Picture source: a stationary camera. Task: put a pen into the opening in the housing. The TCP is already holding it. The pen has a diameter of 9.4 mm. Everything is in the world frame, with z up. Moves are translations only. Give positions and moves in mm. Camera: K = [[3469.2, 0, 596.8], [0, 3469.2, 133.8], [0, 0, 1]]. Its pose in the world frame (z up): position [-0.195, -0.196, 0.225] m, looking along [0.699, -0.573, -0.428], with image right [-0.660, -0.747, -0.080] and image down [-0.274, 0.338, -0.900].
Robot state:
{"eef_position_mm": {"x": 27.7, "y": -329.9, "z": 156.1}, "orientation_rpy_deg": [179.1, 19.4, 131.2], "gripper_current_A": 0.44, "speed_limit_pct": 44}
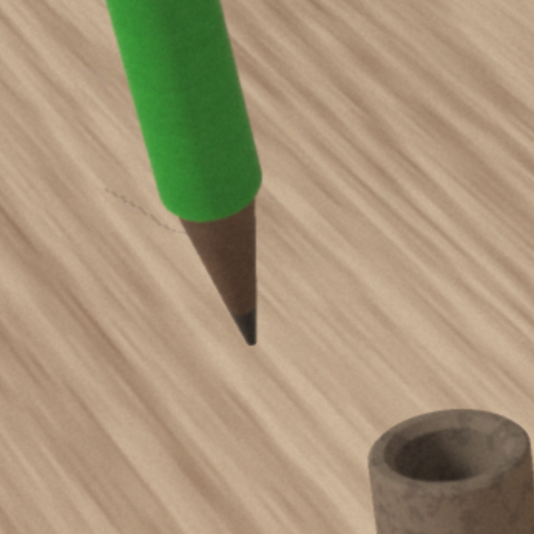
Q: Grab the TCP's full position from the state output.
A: {"x": 27.7, "y": -329.9, "z": 156.1}
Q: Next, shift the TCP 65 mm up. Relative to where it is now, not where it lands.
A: {"x": 0.0, "y": 0.0, "z": 65.0}
